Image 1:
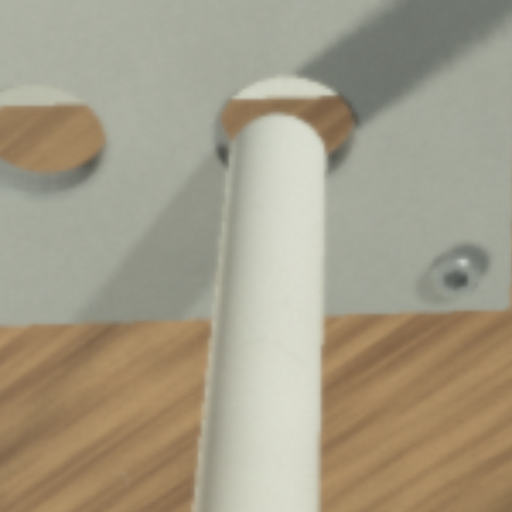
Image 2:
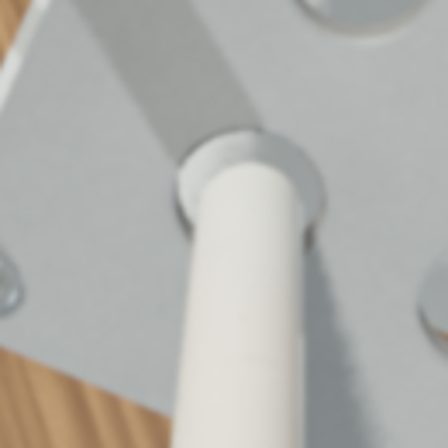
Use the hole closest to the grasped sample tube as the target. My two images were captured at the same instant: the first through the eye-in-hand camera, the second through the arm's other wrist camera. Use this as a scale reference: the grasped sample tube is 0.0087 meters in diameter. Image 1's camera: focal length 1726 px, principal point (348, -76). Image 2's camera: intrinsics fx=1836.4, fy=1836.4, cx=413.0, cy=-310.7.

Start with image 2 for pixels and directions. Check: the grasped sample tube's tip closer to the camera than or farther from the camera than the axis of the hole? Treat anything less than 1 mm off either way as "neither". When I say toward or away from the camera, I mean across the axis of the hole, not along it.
neither

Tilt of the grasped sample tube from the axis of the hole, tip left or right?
left

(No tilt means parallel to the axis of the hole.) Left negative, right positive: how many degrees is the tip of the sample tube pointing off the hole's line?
-3°

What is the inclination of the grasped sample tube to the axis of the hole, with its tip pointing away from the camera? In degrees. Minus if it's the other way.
0
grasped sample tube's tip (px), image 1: (277, 150)
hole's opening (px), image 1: (286, 135)
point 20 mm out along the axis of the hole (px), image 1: (283, 287)
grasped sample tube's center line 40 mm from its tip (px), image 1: (257, 482)
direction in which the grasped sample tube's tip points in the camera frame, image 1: [0.00, -0.47, 0.88]
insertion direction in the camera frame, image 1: [-0.02, -0.52, 0.86]
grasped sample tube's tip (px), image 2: (250, 207)
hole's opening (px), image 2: (247, 203)
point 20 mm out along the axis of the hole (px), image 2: (226, 325)
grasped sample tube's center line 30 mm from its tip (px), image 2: (239, 411)
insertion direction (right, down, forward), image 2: [-0.01, -0.18, 0.98]
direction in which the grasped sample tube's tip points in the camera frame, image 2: [-0.06, -0.19, 0.98]
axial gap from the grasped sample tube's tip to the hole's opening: 2.1 mm
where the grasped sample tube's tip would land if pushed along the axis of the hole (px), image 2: (251, 195)
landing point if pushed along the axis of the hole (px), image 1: (278, 135)
